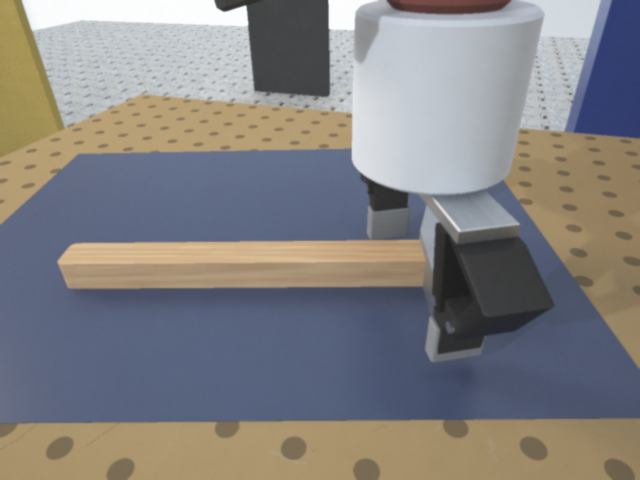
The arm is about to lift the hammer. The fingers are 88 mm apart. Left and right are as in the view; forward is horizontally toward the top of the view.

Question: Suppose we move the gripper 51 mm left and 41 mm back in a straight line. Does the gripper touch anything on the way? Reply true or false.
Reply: true
